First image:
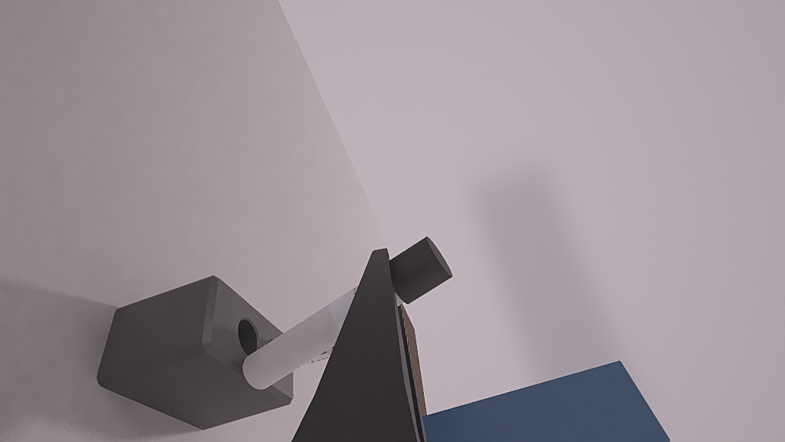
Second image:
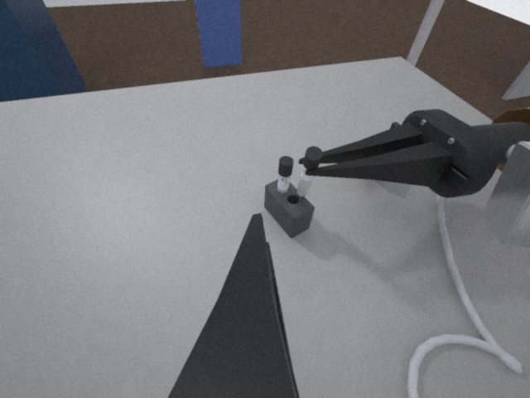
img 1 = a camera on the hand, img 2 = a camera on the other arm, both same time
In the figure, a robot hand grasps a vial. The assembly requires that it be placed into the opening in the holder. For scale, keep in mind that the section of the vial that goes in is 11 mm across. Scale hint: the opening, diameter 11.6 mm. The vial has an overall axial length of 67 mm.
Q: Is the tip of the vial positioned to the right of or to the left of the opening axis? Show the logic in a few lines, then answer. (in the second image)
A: Leading end at (302, 192), opening at (293, 199)
Gap along the axis ≈ 1.6 mm
Pushed straight in, it lands at (301, 193)
Its miss has a component of 7.2 px to the right
Scale that way ≈ 1.02 px/mm
Offset = 7.2 / 1.02 = 7.1 mm
So: right

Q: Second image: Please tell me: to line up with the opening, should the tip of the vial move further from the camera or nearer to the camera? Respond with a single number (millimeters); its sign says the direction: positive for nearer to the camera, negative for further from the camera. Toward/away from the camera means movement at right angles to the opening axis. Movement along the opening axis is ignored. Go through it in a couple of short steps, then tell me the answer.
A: The second image: leading end at (302, 192), opening at (293, 199)
The first image: leading end at (254, 373), opening at (249, 336)
Let g be the gap along the axis, d the offset away from the second image's camera, and s the offset to the right in the second image
s ≈ 7.1 mm
In the second image it looks 8.4 mm out along the axis: 0.65 g + 0.76 d - 0.02 s = 8.4
In the first image it looks 10.9 mm across the axis (down is positive): 0.99 d + 0.16 s = 10.9
Solving: g = 1.6 mm, d = 9.9 mm
So: 9.9

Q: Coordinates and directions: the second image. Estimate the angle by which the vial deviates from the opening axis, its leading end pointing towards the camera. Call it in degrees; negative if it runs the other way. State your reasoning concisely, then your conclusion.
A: Leading end at (302, 192)
50 mm back along its center line: (310, 164)
If it were straight, that would be at (310, 153)
The difference has a component of 9.8 px nearer to the camera
At about 0.79 px/mm, that's 9.8 / 0.79 = 12.4 mm
Its back end leans asin(12.4 / 50) = 14° that way, so its leading end points further from the camera
So: -14

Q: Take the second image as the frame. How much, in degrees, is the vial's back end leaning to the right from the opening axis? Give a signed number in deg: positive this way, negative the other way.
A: 2
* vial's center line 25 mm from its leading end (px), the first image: (320, 331)
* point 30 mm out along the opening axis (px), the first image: (336, 308)
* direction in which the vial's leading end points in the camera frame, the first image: [-0.82, 0.54, 0.17]
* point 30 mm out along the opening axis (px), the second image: (297, 177)
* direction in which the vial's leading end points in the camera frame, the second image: [-0.01, 0.43, 0.90]
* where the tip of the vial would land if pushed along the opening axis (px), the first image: (249, 375)

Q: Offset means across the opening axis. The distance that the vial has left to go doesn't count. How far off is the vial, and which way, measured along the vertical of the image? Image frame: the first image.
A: 11.1 mm toward the bottom

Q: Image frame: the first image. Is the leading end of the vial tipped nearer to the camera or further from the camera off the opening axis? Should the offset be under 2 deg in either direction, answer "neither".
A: further

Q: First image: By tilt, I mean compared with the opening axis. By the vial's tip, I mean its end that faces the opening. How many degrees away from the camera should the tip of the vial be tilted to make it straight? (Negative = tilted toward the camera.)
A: -5°

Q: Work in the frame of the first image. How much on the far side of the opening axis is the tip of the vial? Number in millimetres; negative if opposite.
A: -4.9

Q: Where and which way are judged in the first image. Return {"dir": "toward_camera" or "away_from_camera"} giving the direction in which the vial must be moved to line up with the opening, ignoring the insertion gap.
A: {"dir": "away_from_camera"}
